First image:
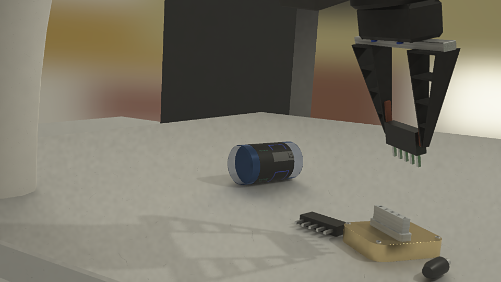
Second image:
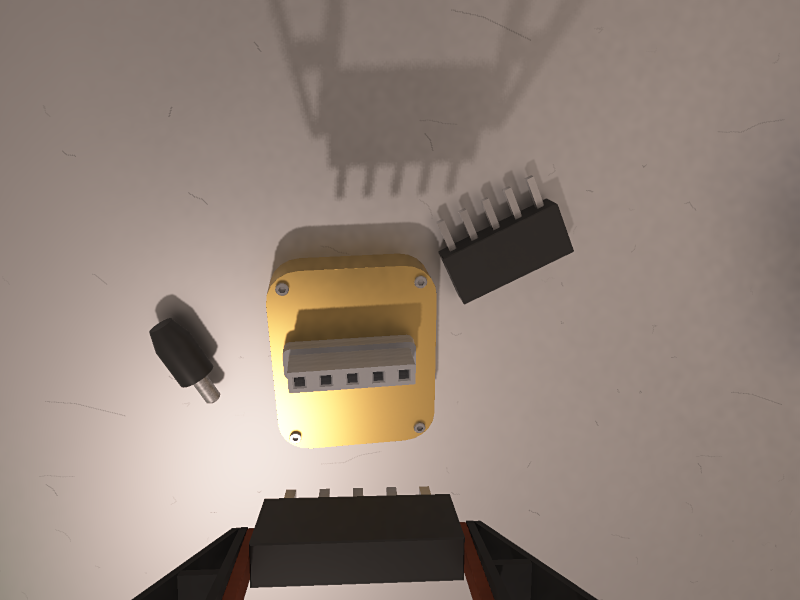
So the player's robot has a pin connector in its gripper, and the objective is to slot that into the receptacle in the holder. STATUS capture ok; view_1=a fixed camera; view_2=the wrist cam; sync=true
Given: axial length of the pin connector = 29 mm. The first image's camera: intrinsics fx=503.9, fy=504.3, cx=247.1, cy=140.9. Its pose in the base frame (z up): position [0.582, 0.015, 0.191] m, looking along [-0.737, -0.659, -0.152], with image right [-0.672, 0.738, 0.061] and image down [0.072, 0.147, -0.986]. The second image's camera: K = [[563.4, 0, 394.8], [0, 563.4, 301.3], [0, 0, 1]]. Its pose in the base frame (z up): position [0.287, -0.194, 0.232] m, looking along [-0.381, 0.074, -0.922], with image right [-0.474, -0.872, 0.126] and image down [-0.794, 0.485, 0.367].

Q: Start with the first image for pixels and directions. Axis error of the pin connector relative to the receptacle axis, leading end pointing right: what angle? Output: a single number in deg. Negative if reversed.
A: +9

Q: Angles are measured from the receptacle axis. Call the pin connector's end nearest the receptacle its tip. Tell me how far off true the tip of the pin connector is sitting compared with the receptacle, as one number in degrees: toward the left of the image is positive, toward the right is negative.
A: -9°

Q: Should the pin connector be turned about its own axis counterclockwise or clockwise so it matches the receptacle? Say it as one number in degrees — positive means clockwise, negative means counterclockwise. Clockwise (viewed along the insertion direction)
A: -2

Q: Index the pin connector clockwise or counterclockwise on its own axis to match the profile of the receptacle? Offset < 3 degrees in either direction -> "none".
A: none

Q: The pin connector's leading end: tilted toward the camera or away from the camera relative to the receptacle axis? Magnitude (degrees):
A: away, 11 degrees

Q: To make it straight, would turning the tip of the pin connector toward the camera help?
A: Yes

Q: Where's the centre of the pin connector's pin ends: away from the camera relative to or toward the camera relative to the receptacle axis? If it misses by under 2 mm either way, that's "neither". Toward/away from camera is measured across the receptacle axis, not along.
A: away

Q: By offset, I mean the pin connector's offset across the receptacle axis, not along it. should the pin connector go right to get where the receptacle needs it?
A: no

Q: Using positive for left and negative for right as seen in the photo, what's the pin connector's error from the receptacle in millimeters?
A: -7 mm

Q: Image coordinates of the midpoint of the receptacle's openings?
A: [391, 211]

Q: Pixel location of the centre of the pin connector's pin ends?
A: [406, 161]

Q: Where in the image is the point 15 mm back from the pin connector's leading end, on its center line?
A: [405, 143]

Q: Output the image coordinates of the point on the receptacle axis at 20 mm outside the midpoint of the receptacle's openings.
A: [394, 187]

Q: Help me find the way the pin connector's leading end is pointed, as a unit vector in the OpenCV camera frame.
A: [0.16, 0.95, 0.28]

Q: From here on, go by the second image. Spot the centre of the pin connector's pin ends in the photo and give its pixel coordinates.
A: [358, 492]

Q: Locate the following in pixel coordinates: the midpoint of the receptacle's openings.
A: [352, 378]

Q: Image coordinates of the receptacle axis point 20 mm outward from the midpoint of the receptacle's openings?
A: [356, 414]

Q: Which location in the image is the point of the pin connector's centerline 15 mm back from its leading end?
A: [358, 524]

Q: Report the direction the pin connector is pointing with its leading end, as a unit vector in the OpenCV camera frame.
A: [-0.07, -0.13, 0.99]

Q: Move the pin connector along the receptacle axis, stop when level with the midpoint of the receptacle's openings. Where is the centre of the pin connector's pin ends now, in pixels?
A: [349, 401]

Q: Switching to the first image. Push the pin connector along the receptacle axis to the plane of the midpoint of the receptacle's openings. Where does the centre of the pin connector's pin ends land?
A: [400, 211]

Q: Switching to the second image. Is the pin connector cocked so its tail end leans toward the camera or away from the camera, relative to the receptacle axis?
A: toward

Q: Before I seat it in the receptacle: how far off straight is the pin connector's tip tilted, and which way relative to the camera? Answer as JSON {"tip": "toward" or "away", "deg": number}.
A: {"tip": "away", "deg": 15}

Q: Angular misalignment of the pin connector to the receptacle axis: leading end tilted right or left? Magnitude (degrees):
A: right, 2 degrees

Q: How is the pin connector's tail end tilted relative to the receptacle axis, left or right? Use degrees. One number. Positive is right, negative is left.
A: -2
